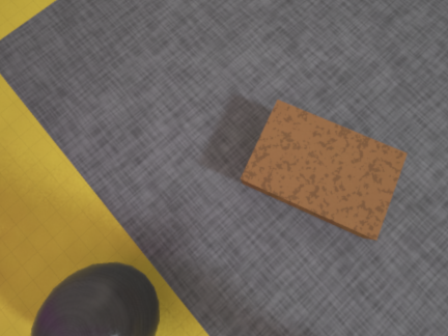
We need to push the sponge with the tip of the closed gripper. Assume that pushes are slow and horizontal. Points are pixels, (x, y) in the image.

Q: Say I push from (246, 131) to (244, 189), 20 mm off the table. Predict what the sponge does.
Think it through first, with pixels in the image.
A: In the image, it goes mostly down.
The center of mass is at (320, 169).
The push's line passes left of the center of mass.
Pushing down, left of the center of mass, turns it counterclockwise.
Answer: It slides, and turns counterclockwise by about 10° (seen from above).
